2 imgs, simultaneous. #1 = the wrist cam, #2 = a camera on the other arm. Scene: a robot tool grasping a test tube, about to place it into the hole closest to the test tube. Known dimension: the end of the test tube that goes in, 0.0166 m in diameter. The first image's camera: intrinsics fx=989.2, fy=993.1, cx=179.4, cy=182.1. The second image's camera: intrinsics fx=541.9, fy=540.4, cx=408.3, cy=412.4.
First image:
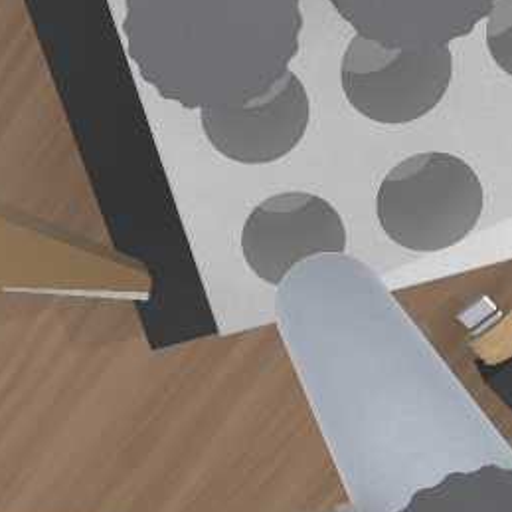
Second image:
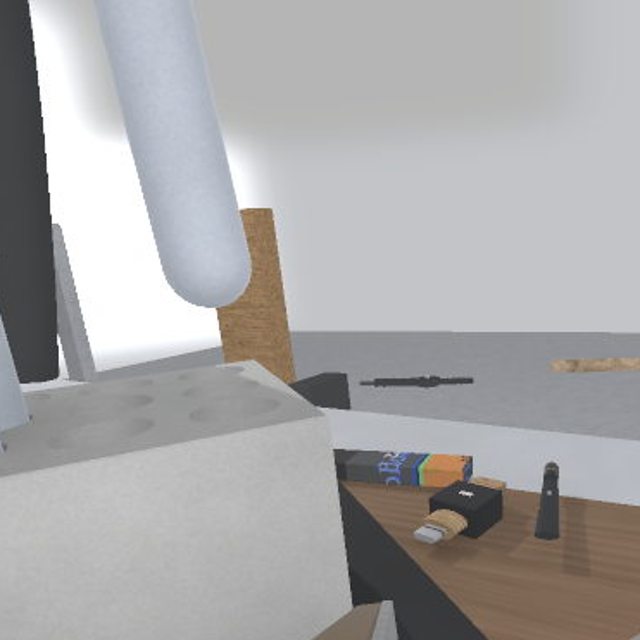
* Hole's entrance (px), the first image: [293, 240]
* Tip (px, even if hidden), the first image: [319, 289]
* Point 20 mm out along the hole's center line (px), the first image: [303, 289]
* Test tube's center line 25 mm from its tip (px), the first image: [357, 355]
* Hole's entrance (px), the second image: [235, 409]
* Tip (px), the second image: [217, 306]
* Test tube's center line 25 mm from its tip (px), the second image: [185, 175]
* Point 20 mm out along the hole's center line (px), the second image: [218, 311]
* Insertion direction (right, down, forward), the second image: [0.08, 0.96, 0.27]
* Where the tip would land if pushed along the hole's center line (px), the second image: [234, 406]
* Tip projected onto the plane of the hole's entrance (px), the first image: [307, 238]

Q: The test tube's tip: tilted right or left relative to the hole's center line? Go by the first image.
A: Left

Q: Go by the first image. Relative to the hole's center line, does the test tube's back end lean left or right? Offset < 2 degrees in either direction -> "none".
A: Right

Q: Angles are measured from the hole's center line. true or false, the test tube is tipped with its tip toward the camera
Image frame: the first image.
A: false

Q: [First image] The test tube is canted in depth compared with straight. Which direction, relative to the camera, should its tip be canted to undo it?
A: Toward the camera

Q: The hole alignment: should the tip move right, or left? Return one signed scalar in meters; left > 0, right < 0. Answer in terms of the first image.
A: 0.0025

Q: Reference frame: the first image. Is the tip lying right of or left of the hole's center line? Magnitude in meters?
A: 0.0025 m right

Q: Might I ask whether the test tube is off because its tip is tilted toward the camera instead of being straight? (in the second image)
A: Yes

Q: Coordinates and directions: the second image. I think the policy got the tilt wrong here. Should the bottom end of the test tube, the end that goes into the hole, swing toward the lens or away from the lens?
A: away
